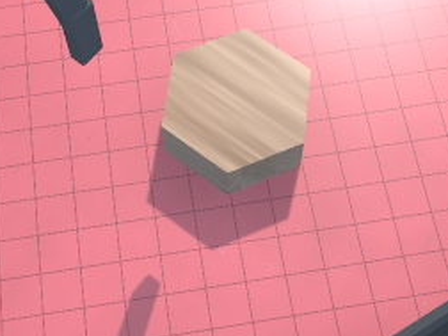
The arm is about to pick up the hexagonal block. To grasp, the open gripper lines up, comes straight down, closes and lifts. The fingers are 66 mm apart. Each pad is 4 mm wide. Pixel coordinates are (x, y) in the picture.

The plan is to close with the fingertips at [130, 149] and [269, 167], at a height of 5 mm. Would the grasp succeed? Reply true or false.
false
